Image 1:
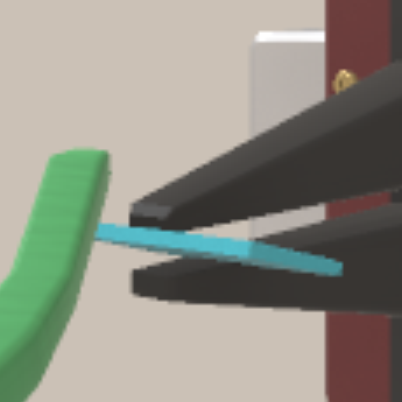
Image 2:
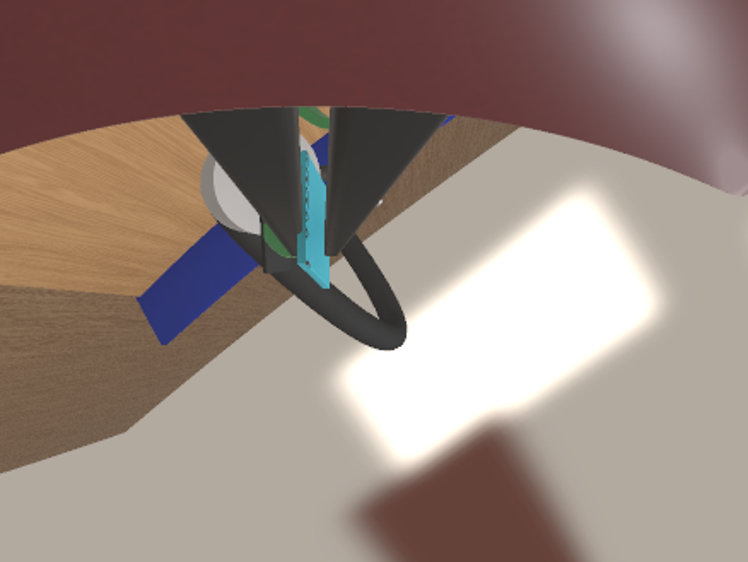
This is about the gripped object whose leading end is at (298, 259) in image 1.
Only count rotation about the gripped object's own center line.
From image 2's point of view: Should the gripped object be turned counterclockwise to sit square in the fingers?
No
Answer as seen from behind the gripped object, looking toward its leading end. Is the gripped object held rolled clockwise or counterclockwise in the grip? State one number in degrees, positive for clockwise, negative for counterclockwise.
-16
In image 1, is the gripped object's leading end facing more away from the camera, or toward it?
Toward
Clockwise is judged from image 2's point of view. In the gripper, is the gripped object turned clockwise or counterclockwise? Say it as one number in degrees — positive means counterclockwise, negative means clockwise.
16
